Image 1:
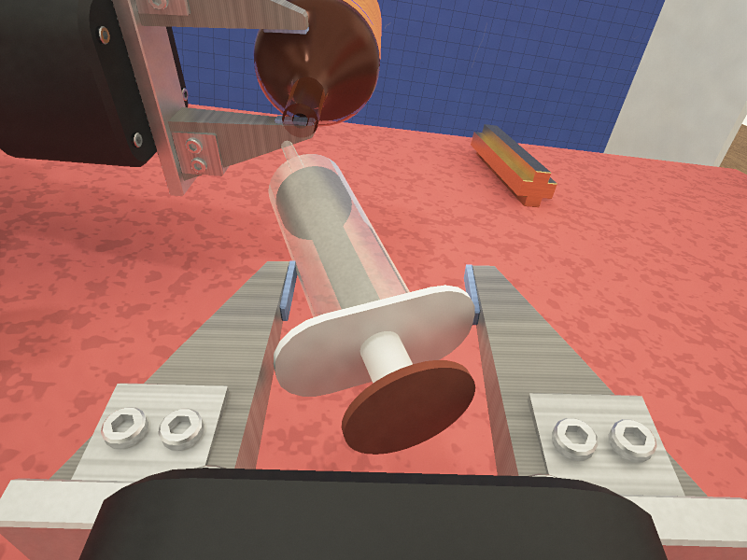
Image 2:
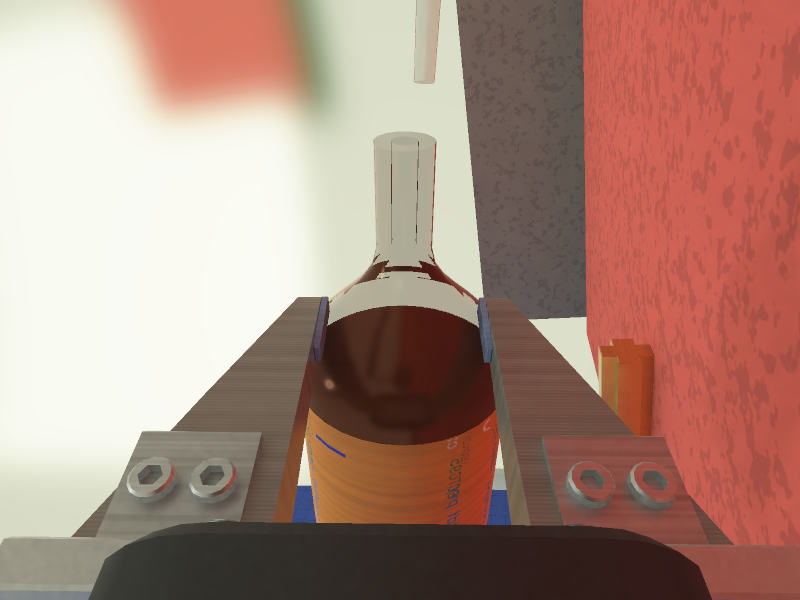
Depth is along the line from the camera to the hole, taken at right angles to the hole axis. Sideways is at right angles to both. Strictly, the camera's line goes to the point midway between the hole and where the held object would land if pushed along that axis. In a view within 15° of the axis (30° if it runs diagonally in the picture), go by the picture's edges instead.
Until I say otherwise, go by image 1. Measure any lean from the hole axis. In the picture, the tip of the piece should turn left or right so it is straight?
right
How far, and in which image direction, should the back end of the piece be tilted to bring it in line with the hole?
21° to the left
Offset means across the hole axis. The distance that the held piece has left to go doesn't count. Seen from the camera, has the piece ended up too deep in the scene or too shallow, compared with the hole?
Too deep
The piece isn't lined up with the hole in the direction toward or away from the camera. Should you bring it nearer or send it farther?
Nearer
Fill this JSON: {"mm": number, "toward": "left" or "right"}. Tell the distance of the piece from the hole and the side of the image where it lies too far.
{"mm": 1.5, "toward": "left"}
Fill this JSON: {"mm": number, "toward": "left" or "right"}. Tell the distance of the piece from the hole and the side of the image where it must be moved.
{"mm": 1.5, "toward": "right"}
